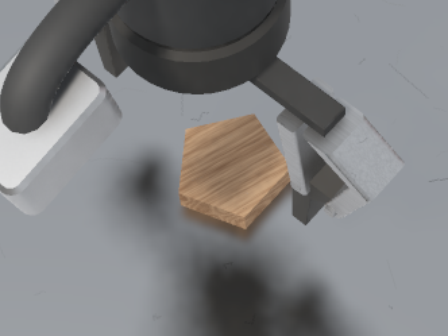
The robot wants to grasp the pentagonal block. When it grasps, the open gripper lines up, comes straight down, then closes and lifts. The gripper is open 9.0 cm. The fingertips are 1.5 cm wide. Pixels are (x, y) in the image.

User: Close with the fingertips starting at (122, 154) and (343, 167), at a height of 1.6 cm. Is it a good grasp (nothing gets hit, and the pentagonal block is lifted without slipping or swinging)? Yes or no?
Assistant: No
